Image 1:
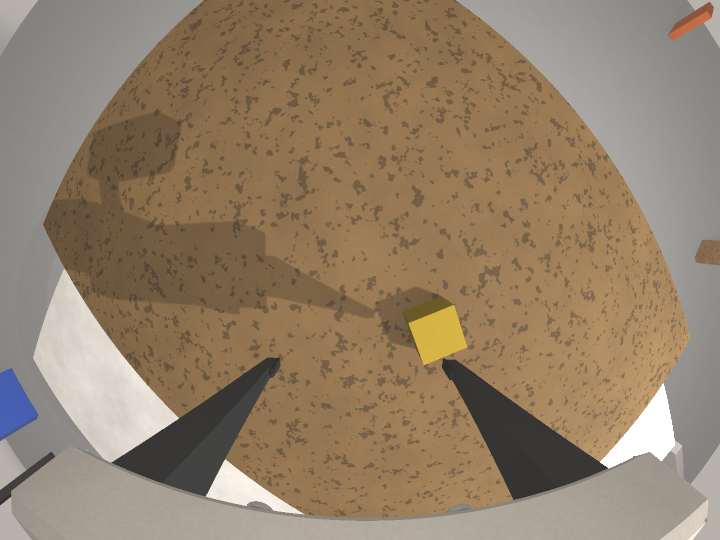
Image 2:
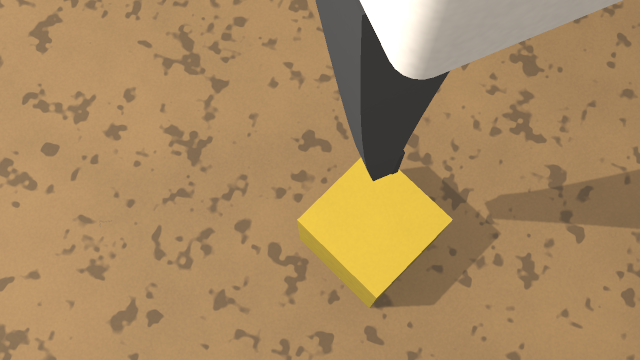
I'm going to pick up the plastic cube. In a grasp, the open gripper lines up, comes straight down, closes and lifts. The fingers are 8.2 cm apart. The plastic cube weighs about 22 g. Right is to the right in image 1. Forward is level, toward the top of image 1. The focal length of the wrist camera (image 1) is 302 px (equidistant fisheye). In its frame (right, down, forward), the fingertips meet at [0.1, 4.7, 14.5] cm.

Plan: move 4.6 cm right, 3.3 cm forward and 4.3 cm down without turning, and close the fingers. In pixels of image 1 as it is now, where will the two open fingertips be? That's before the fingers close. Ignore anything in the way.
[369, 286] and [494, 286]

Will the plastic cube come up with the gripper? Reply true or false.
false

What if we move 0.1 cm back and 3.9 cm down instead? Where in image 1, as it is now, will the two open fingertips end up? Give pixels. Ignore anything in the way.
[296, 339] and [426, 340]

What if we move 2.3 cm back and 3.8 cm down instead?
[297, 372] and [425, 374]

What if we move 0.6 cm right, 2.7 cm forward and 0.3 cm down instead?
[290, 309] and [455, 310]

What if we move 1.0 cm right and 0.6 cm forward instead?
[298, 351] and [460, 351]
